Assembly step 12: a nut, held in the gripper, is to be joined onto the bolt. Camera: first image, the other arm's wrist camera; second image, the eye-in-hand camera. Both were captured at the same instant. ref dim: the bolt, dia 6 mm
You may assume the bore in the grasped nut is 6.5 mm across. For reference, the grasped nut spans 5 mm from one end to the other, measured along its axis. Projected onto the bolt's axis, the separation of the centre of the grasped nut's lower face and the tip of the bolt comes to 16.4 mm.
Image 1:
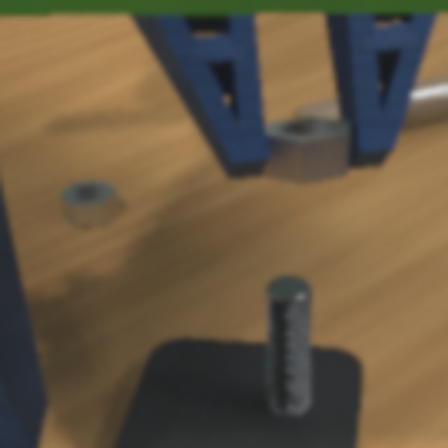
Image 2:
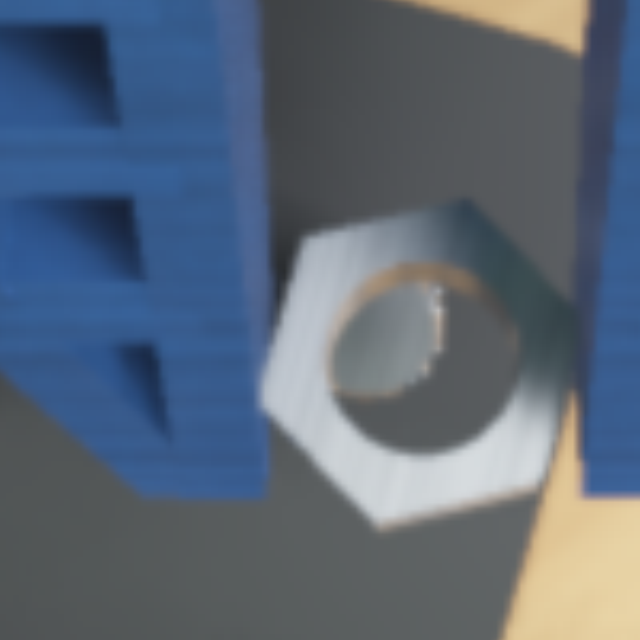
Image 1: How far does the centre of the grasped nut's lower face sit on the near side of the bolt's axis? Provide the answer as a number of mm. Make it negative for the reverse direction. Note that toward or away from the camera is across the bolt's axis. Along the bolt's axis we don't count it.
+0.4
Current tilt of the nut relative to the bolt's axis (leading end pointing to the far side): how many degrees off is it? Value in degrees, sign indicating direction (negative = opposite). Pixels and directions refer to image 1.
-10
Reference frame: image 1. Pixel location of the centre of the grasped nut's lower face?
(307, 171)
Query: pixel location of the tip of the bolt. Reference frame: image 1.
(288, 286)
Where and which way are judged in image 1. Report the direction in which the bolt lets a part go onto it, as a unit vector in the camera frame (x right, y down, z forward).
[0.01, 0.78, 0.62]
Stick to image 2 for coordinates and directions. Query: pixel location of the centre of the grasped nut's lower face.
(422, 375)
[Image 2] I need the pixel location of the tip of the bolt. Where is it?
(367, 327)
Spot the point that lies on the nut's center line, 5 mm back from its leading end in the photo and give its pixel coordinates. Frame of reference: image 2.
(422, 359)
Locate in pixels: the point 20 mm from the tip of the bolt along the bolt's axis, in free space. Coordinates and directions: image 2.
(357, 358)
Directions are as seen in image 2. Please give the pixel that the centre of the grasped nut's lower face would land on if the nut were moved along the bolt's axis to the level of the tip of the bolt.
(422, 347)
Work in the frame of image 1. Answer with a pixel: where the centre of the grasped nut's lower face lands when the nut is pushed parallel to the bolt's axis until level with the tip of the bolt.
(306, 288)
